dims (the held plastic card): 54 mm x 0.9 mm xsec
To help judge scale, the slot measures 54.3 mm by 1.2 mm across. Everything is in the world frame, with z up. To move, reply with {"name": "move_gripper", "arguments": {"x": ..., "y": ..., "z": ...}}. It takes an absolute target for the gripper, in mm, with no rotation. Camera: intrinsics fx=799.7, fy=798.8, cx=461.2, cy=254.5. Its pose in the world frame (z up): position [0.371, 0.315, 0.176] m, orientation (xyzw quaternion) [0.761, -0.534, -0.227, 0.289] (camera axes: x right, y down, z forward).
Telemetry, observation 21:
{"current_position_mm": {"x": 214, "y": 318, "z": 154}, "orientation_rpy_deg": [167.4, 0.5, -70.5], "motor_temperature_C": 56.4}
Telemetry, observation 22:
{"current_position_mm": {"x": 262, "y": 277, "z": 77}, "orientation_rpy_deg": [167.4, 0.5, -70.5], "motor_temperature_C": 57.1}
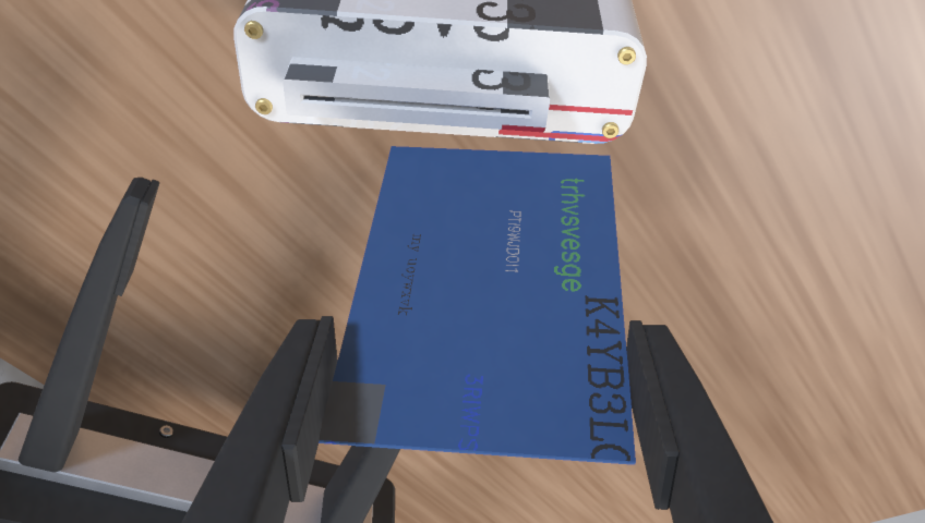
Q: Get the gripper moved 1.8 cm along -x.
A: {"name": "move_gripper", "arguments": {"x": 244, "y": 277, "z": 77}}
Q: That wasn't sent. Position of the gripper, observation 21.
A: {"x": 214, "y": 318, "z": 154}
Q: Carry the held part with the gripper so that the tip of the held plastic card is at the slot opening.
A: {"name": "move_gripper", "arguments": {"x": 266, "y": 300, "z": 76}}
